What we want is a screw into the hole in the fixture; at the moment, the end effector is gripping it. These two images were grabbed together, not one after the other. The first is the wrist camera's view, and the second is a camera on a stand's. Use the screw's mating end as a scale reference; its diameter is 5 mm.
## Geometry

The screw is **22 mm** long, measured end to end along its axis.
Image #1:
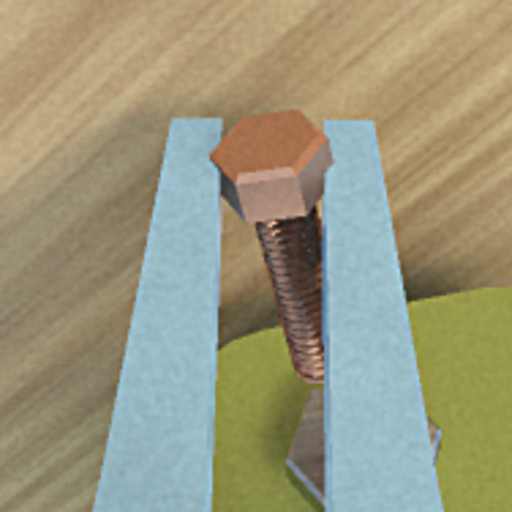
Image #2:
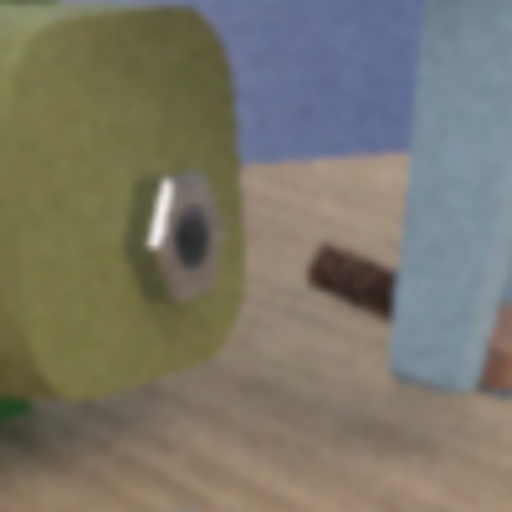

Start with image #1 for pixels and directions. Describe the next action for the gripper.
Swing the screw's tail end 11.0° right and 20.7° closer to the camera, pivoting on its leading end. Shift the screw 0.003 m right and 0.002 m closer to the camera. Then push it straight in.
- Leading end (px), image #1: (323, 361)
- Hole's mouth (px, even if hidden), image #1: (364, 444)
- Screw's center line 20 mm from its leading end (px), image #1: (272, 164)
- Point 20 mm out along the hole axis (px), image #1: (367, 339)
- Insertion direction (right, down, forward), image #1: [0.03, 0.64, 0.76]
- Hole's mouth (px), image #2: (191, 237)
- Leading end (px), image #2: (317, 263)
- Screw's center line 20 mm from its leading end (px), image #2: (503, 345)
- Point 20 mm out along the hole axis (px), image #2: (377, 243)
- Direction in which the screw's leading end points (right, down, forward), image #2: [-0.91, -0.40, 0.11]
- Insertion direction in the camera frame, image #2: [-0.94, -0.07, 0.33]
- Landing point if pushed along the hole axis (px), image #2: (208, 260)
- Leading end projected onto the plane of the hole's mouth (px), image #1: (324, 422)
